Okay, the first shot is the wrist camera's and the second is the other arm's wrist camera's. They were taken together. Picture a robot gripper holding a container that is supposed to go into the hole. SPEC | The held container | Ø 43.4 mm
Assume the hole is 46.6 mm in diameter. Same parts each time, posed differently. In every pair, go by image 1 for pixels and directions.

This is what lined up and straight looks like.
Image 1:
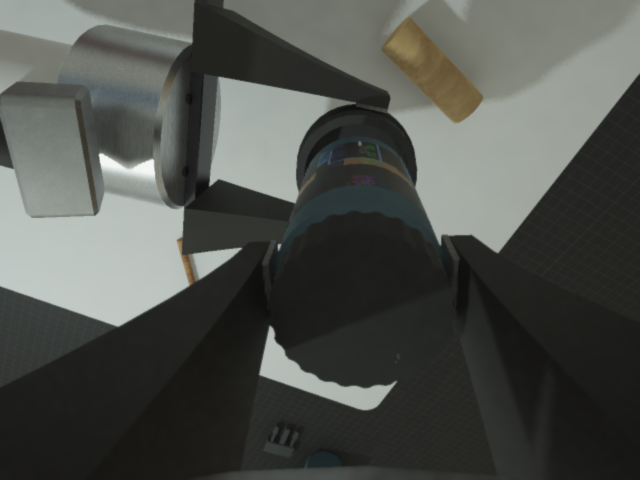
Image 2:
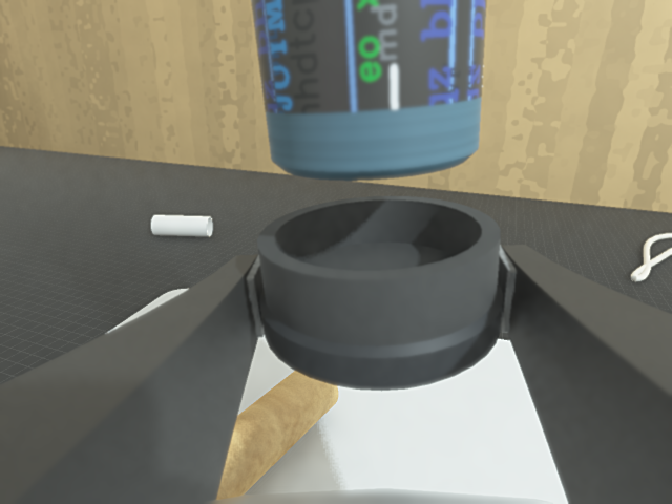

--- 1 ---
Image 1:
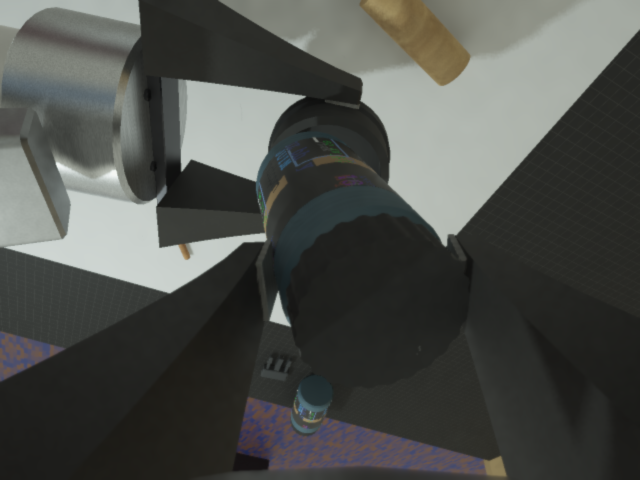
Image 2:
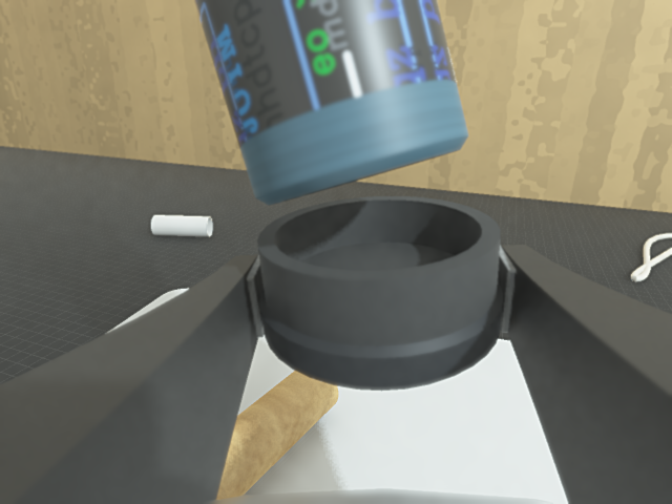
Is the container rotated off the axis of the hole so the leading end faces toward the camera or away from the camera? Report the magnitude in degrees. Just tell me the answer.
away, 12°
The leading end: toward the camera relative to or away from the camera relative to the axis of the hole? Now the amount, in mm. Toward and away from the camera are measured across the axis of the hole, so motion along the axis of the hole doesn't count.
toward, 3 mm
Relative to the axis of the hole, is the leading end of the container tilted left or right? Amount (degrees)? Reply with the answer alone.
left, 14°
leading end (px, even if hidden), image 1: [309, 183]
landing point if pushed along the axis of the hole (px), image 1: [311, 167]
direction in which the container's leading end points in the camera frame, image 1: [-0.21, -0.45, 0.87]

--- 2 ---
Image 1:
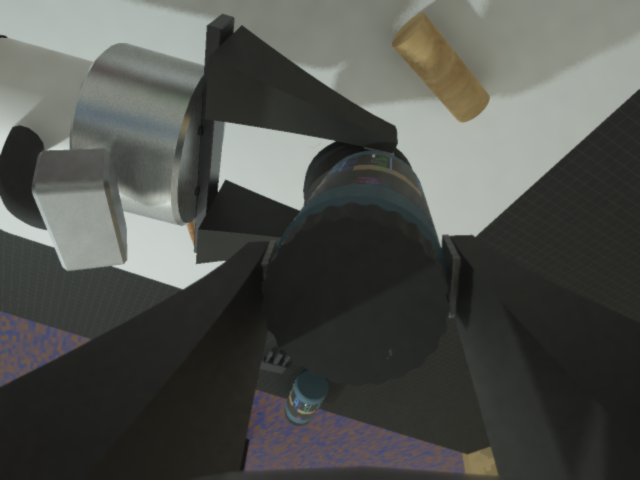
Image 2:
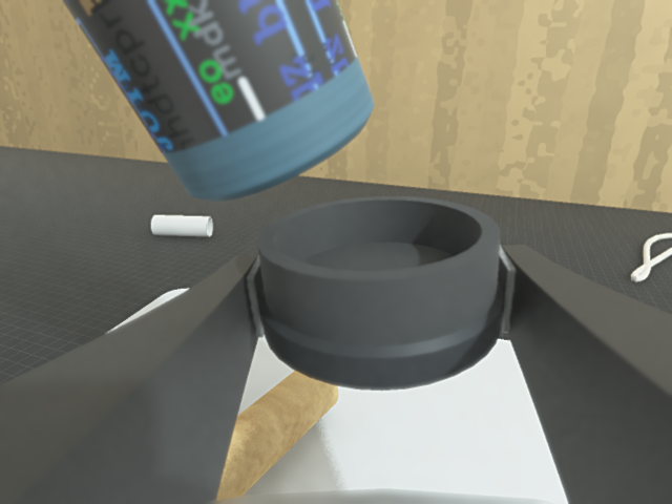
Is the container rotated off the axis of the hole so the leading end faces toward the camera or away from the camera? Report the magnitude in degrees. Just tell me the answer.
away, 21°
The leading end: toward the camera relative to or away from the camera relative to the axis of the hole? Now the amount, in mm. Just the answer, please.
toward, 19 mm
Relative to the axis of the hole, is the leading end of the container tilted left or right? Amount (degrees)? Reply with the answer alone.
right, 4°
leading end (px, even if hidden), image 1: [370, 202]
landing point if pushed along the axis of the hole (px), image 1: [369, 178]
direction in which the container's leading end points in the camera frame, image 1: [0.16, -0.34, 0.93]

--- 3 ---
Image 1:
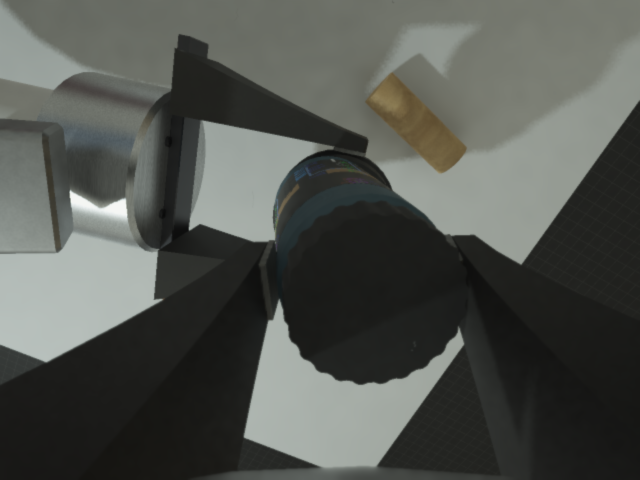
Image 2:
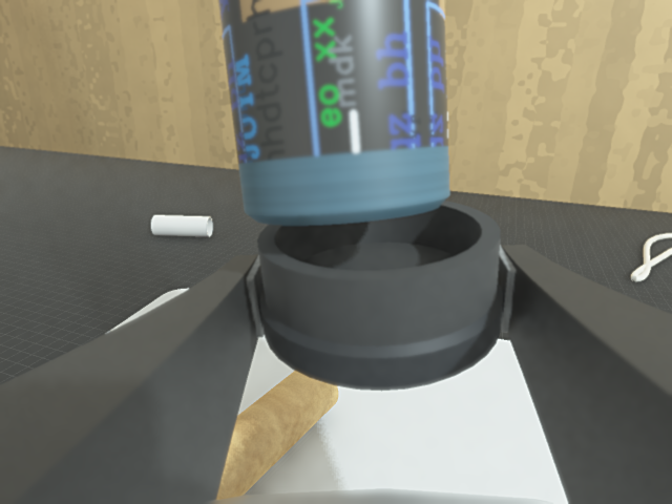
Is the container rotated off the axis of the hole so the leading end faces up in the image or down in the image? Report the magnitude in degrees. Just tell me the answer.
up, 1°
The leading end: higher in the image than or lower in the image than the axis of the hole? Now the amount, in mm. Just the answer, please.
higher, 7 mm
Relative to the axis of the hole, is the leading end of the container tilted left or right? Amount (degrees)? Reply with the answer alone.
left, 11°
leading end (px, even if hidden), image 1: [326, 207]
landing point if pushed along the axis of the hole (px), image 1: [327, 204]
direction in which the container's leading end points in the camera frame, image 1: [-0.11, -0.31, 0.94]
